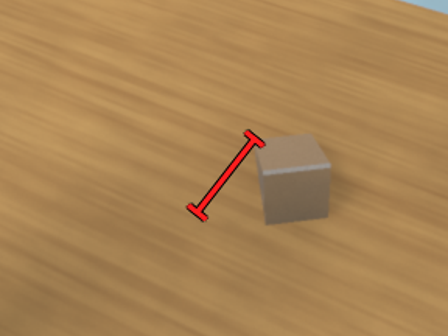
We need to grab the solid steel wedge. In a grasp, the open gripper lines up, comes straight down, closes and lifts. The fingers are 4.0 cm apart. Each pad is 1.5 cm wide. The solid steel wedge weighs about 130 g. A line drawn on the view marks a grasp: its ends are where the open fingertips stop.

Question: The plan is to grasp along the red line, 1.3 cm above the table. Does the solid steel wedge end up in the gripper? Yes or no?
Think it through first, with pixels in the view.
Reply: Open fingertips: (197, 212) and (254, 138)
Way in: clear.
The fingers overlap it by 0.5 cm from their tips.
They meet a corner or a slope.
That's too steep for friction to hold.
Answer: No
